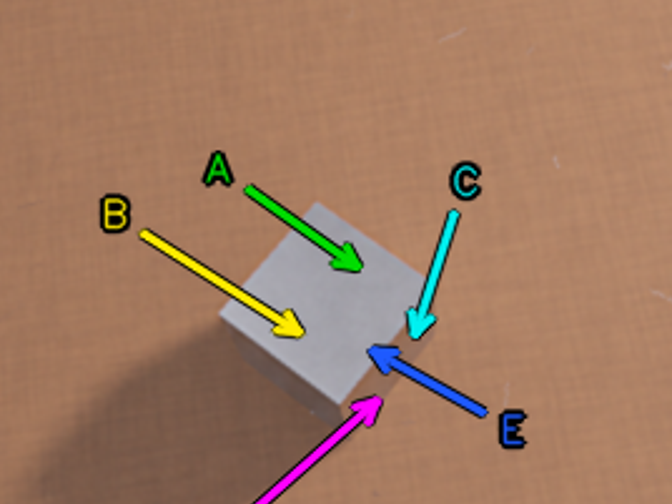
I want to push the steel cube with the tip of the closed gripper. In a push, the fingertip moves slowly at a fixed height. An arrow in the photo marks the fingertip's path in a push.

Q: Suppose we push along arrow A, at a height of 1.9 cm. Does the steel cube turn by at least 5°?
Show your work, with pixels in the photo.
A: The push goes from [249, 189] to [357, 266].
In the photo, it goes mostly right.
The center of mass is at [334, 324].
The push's line passes above the center of mass.
Pushing right, above the center of mass, turns it clockwise.
Answer: Yes.
